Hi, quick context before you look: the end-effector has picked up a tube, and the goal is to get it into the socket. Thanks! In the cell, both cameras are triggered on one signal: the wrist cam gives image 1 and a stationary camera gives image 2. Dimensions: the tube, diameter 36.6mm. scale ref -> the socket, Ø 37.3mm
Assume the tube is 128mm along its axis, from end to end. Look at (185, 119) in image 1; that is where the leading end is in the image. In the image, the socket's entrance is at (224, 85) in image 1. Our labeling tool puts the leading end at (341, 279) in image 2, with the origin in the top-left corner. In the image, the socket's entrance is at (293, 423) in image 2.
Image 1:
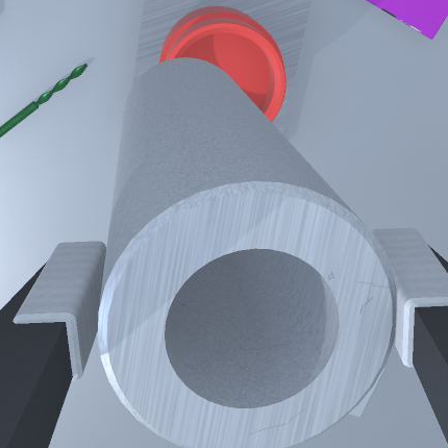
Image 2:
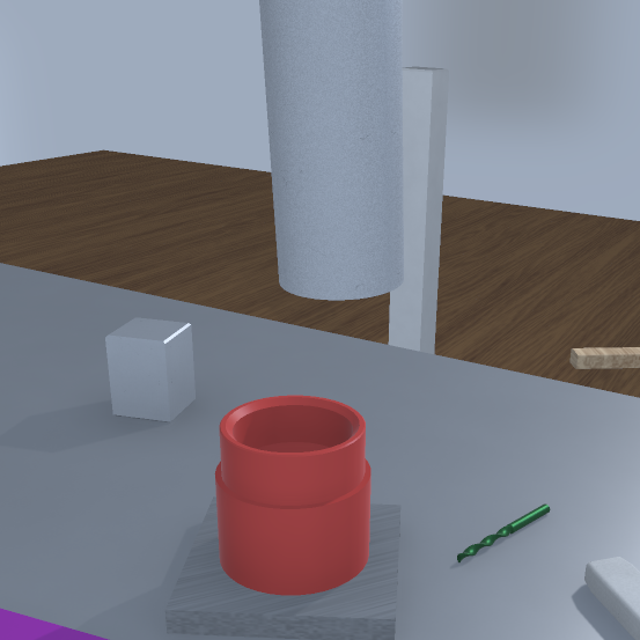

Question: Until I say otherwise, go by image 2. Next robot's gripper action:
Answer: Tilt the tube's tail end 3 degrees right and 2 degrees to the far side, pivoting on its leading end. Shift the tube 15 mm left and 3 mm to the near side. Then slide it straight in.
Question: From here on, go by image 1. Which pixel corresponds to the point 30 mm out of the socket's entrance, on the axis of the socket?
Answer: (231, 102)
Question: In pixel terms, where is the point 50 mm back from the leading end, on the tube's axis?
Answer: (199, 162)
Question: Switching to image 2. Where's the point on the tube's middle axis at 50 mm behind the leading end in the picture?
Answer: (334, 101)
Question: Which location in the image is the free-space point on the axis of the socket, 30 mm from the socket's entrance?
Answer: (291, 331)
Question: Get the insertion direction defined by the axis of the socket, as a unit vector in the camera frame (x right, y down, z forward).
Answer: [-0.04, 0.91, 0.41]
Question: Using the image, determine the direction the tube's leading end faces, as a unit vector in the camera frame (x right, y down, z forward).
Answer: [0.01, 0.89, 0.45]
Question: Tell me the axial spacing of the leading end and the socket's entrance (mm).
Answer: 45 mm
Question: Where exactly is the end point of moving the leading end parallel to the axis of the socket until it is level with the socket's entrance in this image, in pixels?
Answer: (340, 419)
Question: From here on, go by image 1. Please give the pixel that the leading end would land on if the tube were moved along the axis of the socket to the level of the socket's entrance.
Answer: (183, 89)
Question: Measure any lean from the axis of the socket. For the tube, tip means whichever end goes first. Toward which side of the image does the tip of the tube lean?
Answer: Left
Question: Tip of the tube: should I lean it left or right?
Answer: Right.
